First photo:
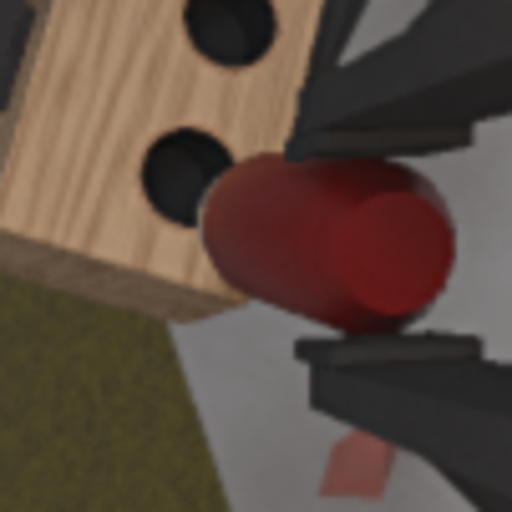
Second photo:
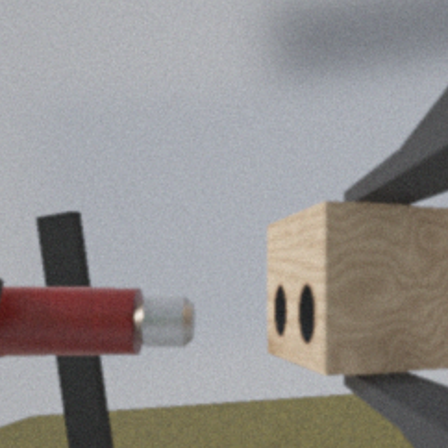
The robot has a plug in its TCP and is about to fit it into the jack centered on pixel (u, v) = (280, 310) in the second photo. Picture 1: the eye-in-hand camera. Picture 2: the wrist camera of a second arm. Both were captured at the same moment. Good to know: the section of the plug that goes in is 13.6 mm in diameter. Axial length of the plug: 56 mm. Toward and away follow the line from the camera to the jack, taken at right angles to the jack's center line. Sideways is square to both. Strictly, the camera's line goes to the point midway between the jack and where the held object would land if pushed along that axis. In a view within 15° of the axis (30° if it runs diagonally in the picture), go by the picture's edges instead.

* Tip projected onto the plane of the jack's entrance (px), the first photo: [194, 243]
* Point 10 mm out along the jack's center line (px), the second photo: [243, 311]
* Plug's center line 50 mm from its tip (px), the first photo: [376, 248]
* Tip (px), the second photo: [193, 321]
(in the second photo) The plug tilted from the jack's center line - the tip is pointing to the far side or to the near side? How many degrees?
Near side, 12.7°
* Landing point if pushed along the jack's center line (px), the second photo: [272, 320]
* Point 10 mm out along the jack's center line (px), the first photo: [212, 164]
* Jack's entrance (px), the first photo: [190, 177]
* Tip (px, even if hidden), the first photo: [245, 219]
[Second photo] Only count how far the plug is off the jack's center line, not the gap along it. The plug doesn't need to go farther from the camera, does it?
No, it doesn't.
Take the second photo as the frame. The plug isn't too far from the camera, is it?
Yes, it is.
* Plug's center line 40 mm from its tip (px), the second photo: [33, 321]
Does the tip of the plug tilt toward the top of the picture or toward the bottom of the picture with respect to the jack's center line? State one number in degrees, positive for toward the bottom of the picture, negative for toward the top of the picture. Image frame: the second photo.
1.3
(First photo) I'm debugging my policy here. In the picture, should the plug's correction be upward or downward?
Upward
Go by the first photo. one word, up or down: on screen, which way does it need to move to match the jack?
up
